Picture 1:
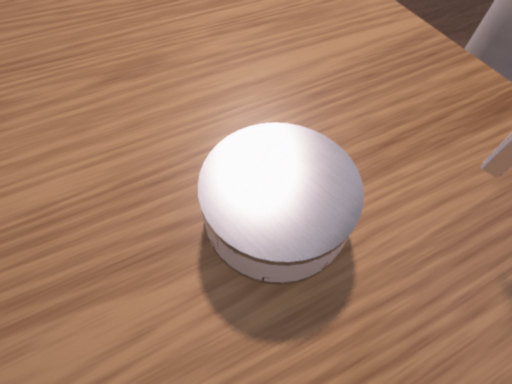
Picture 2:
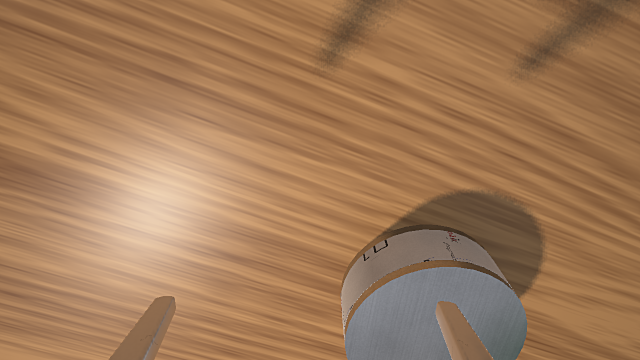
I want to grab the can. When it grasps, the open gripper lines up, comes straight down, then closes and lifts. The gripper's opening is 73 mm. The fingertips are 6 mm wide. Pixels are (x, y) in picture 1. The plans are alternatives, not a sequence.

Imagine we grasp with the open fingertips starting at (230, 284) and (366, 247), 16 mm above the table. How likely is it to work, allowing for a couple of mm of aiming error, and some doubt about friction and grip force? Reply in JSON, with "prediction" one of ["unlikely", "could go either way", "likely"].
{"prediction": "unlikely"}

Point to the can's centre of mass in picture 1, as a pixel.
(278, 200)

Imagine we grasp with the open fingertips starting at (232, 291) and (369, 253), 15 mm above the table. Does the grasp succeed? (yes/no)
no
